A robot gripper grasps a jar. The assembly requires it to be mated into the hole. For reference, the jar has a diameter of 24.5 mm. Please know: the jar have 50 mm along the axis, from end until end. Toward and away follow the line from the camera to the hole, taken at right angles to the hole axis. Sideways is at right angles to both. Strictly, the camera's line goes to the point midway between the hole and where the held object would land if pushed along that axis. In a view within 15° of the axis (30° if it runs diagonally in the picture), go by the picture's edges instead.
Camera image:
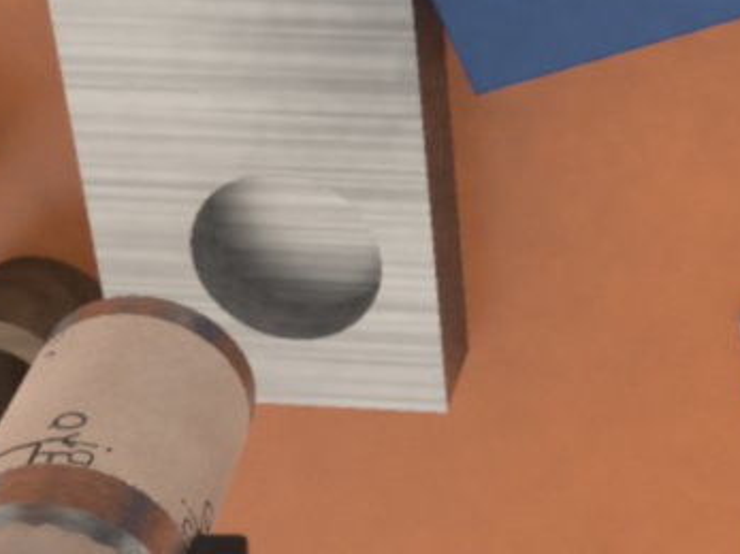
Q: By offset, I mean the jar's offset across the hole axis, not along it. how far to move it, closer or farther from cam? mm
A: farther, 6.7 mm

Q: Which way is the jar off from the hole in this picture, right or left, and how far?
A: Left, 6.9 mm

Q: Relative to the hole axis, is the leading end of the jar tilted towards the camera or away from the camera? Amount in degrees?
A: 3° away

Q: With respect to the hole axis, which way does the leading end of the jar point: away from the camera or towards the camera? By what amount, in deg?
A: 3° away

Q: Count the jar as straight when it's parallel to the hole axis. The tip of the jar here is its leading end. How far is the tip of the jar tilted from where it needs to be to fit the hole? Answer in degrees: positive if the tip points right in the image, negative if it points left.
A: -5°

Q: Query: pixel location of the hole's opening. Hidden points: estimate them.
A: [285, 258]

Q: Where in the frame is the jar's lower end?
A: [153, 375]

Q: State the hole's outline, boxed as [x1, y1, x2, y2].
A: [190, 173, 381, 339]

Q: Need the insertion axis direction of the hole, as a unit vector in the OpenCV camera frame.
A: [0.11, -0.44, 0.89]

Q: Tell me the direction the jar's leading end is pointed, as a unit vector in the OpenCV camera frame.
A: [0.01, -0.44, 0.90]

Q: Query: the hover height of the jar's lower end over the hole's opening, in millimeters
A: 39.7

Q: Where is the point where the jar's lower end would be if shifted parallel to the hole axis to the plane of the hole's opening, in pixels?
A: [261, 199]
